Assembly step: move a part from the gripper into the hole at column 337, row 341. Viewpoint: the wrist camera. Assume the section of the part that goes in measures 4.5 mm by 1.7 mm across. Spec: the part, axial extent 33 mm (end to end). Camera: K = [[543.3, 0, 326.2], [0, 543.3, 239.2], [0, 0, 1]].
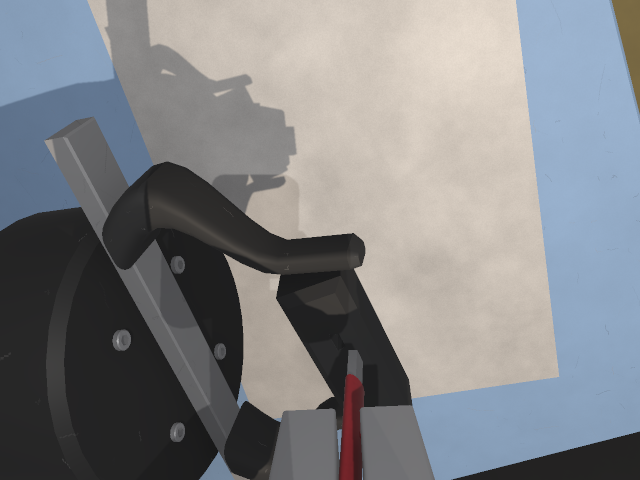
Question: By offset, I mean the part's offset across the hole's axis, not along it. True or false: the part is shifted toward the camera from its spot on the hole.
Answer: True
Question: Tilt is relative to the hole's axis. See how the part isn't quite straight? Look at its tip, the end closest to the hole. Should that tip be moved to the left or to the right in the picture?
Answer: Left
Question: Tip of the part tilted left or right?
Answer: Right
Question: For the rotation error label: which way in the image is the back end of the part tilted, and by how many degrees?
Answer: Left, 2.7°
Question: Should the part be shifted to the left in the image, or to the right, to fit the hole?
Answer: It should be shifted to the left.
